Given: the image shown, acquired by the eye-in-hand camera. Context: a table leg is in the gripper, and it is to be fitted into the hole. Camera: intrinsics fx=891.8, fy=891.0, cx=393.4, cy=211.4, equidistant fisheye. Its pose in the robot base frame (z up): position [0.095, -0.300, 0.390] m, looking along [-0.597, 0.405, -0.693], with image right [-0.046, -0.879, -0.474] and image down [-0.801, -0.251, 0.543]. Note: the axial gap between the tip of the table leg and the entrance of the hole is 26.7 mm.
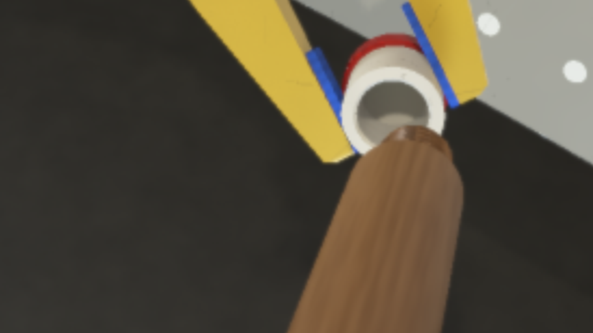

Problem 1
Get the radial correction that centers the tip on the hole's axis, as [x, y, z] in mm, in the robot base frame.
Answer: [0.2, 4.9, 2.5]
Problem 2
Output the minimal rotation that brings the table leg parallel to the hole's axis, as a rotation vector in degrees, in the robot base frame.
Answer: [5, 0, -1]
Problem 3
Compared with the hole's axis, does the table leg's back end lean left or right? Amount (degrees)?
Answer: Left, 5.4°
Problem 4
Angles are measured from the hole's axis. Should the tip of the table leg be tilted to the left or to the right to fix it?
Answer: The tip should be tilted to the left.
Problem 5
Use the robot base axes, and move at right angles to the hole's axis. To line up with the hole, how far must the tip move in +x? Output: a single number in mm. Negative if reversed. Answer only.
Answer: 0
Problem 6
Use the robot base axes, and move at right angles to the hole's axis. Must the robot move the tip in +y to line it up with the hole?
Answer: Yes
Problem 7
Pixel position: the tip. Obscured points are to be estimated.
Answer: [415, 159]
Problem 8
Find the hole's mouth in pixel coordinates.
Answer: [392, 116]
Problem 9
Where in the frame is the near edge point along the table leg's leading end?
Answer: [417, 126]
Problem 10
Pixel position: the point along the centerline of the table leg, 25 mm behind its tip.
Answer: [400, 210]
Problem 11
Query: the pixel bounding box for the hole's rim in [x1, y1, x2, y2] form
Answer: [356, 81, 429, 150]
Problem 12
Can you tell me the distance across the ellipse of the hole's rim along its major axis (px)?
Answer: 73 px
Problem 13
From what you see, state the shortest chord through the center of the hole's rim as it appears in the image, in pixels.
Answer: 68 px
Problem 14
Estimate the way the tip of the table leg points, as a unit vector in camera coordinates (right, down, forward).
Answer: [0.13, -0.42, 0.90]
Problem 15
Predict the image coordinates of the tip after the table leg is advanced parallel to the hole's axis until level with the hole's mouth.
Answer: [416, 116]
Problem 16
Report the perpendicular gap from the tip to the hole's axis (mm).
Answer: 6 mm
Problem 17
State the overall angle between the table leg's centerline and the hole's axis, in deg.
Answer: 5.4°
